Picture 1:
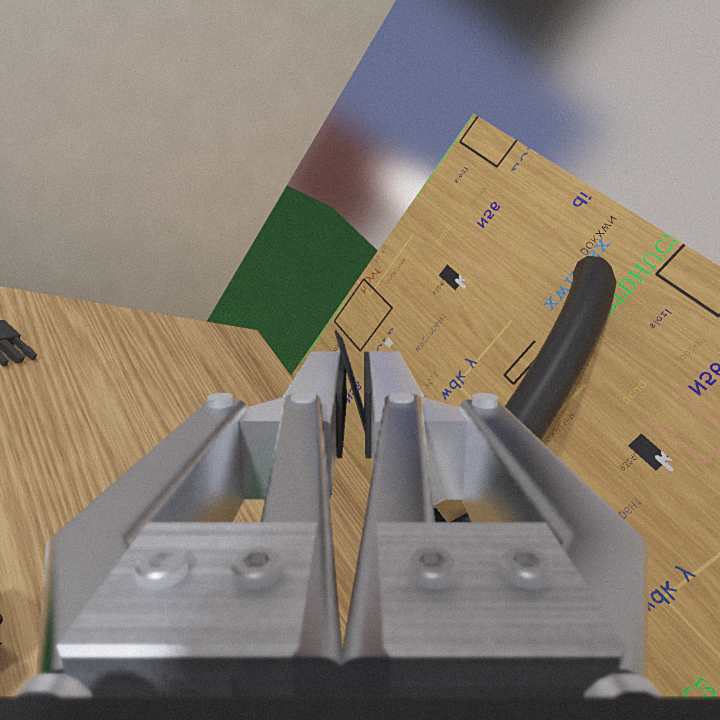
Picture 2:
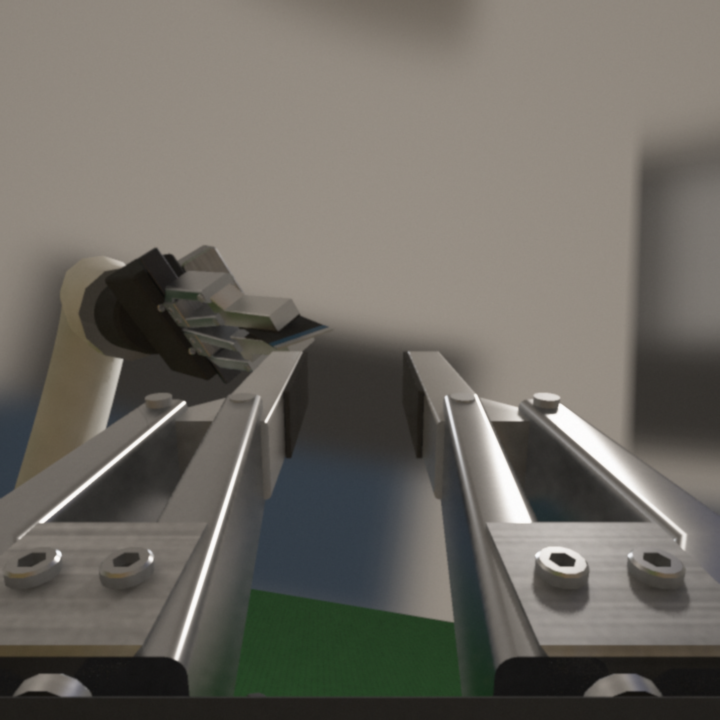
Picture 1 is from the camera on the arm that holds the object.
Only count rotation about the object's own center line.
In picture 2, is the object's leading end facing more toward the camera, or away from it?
toward

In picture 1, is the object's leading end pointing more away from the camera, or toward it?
away

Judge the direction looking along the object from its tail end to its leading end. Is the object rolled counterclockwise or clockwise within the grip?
counterclockwise

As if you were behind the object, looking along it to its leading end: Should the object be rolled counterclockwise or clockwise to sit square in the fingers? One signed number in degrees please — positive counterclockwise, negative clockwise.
-16.7

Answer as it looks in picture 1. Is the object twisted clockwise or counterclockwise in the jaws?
counterclockwise

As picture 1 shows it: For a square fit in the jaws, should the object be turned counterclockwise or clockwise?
clockwise
